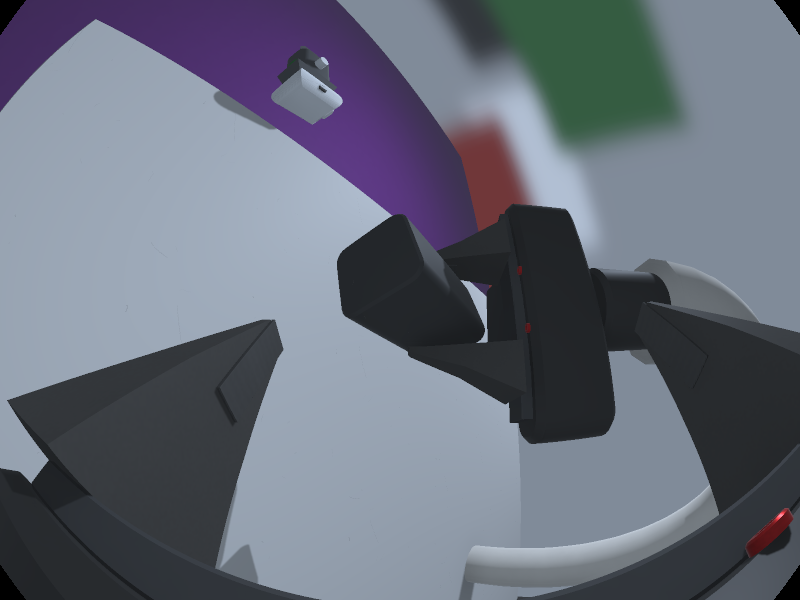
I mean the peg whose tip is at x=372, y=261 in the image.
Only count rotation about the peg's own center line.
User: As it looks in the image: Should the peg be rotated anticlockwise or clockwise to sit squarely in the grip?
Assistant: clockwise
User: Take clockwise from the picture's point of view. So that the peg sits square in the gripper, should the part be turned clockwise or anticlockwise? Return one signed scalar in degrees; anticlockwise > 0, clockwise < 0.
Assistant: -19
